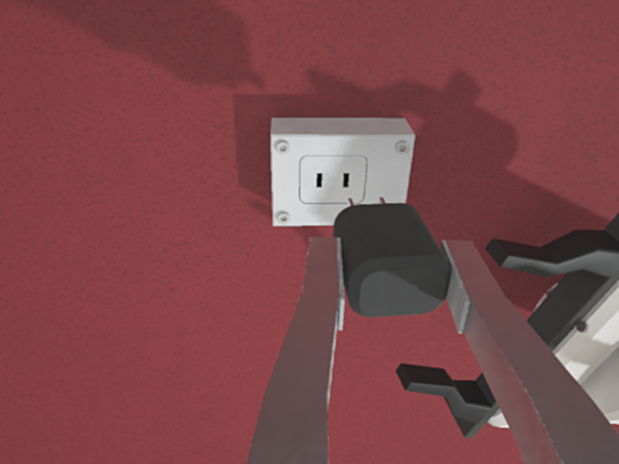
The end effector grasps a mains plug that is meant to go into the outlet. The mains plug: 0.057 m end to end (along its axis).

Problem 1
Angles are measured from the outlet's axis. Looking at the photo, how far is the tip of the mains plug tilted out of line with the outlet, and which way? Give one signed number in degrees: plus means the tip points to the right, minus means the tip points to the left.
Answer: -4°

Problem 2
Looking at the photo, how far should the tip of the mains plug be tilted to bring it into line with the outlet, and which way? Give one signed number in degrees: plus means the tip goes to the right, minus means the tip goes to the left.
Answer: 4°

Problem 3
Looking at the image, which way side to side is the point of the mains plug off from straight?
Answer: Left

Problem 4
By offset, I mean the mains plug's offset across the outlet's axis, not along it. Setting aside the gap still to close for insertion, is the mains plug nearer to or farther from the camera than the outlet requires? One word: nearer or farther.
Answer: nearer

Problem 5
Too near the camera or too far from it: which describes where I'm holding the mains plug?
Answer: Too near the camera.

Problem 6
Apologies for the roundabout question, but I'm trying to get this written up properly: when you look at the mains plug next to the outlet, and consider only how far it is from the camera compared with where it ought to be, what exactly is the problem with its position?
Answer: It's too close to the camera

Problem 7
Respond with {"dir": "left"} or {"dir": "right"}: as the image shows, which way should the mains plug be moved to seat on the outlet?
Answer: {"dir": "left"}

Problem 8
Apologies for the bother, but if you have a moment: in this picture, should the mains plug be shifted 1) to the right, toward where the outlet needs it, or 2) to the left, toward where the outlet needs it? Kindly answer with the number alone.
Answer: 2

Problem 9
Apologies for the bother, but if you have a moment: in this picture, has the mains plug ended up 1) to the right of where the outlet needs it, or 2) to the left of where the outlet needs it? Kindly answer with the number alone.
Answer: 1
